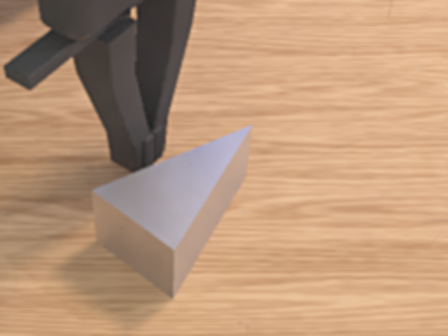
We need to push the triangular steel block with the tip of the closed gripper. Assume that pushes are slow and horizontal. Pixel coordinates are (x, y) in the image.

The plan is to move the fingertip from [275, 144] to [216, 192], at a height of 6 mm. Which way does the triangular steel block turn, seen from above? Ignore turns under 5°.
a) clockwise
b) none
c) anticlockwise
b
